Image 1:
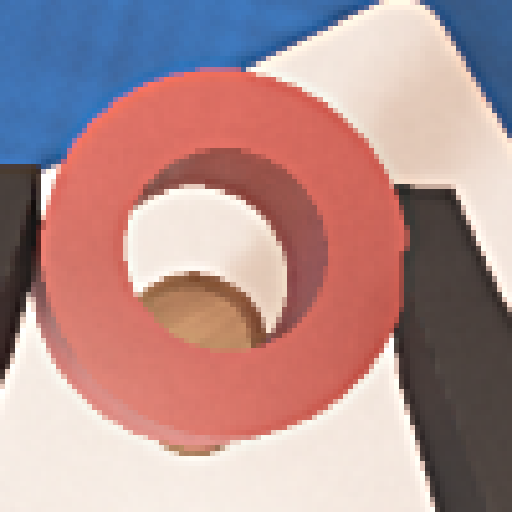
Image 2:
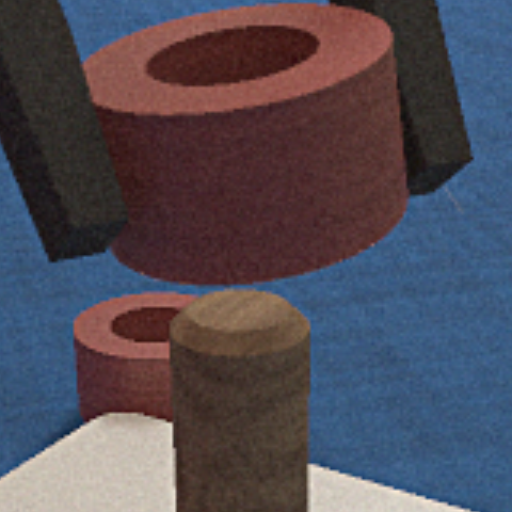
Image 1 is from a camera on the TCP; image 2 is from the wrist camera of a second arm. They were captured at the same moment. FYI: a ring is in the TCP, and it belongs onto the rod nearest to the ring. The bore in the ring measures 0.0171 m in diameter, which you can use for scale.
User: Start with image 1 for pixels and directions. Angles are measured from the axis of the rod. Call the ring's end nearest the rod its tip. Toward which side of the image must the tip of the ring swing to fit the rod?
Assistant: Right
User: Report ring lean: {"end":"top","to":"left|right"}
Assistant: {"end":"top","to":"right"}
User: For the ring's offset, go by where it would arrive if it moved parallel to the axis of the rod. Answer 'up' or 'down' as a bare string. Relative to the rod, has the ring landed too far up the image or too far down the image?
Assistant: up
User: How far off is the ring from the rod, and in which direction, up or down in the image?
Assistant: 5.0 mm up
